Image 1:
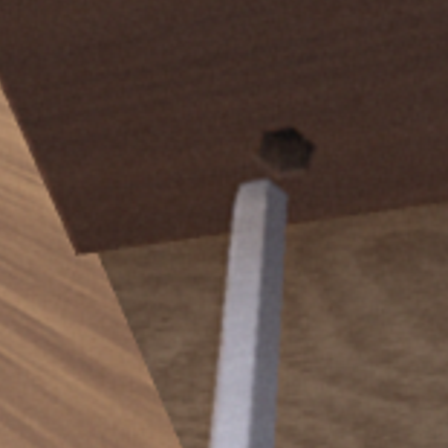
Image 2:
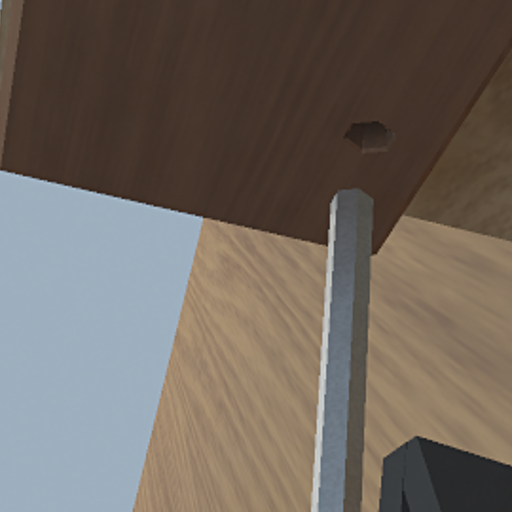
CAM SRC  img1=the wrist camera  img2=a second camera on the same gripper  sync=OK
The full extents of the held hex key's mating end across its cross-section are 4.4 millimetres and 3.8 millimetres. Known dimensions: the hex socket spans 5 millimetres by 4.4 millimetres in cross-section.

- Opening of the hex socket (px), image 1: (285, 152)
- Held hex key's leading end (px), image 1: (261, 198)
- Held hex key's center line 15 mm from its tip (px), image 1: (251, 326)
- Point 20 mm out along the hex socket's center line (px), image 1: (259, 312)
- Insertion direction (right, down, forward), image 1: [0.11, -0.60, 0.79]
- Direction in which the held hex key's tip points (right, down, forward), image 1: [0.05, -0.59, 0.80]
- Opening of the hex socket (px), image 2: (369, 137)
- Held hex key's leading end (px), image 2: (352, 199)
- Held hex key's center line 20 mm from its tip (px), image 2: (343, 371)
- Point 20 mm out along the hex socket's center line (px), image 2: (357, 303)
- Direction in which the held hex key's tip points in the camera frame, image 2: [0.04, -0.80, 0.59]
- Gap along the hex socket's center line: 7.5 mm
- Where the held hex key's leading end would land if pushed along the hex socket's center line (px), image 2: (356, 140)
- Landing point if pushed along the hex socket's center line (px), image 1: (270, 144)
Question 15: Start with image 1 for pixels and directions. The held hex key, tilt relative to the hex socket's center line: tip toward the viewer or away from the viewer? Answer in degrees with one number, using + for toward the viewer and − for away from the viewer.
-1
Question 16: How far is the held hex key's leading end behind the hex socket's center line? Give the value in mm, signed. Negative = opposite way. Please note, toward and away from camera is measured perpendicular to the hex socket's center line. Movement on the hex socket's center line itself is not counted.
-0.6
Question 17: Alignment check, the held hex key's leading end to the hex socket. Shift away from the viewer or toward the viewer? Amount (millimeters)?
0.6 mm away
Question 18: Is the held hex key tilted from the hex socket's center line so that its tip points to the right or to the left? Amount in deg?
3 deg left
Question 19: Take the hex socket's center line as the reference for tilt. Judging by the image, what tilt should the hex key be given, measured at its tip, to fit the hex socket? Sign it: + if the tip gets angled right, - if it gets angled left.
3°
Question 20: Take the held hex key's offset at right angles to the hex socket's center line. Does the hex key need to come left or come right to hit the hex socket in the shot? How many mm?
Right, 1.3 mm
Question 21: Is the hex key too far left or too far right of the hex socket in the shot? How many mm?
Left, 1.3 mm
